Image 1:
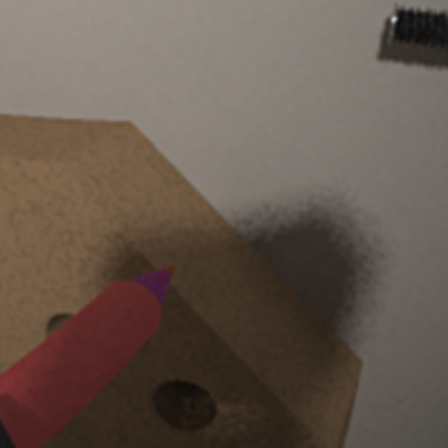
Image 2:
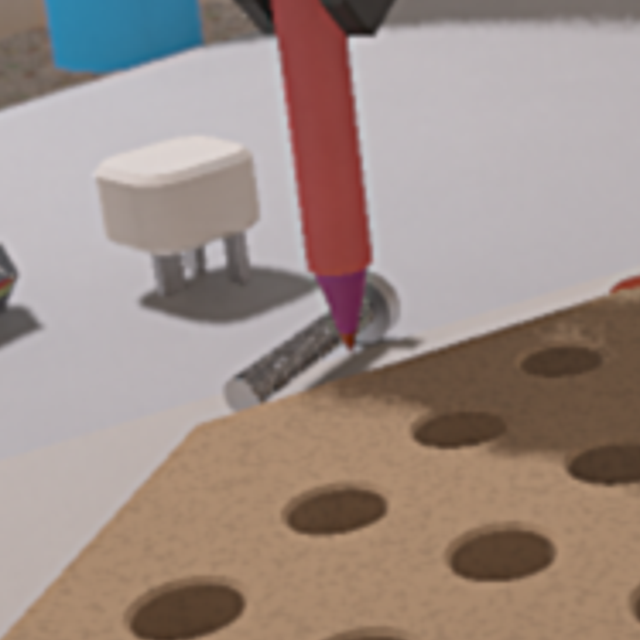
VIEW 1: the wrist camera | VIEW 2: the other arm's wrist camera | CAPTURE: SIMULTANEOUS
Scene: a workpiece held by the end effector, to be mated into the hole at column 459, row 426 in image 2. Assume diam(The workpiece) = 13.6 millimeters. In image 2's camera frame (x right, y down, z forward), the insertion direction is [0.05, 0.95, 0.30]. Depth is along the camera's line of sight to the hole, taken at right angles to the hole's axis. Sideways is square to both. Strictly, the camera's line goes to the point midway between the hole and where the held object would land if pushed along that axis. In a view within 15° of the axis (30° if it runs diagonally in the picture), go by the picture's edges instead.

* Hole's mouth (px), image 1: [71, 342]
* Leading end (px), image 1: [171, 266]
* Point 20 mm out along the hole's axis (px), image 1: [25, 382]
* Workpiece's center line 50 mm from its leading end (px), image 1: [38, 394]
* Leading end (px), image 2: [351, 350]
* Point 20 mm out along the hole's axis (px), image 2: [449, 327]
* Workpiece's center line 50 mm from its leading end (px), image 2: [322, 119]
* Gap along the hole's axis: 0.0028 m
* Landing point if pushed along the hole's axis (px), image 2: [352, 363]
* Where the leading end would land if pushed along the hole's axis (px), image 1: [176, 261]

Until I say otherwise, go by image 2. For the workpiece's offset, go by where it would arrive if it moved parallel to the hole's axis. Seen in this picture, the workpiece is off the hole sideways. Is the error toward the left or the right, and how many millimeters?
Toward the left, 19.4 mm

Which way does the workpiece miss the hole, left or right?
left

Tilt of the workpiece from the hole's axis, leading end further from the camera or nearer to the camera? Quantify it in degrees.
Further, 1°

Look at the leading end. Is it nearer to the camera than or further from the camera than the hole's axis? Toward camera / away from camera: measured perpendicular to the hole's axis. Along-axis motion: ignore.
Further

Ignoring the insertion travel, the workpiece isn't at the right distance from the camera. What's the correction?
Bring it closer to the camera.
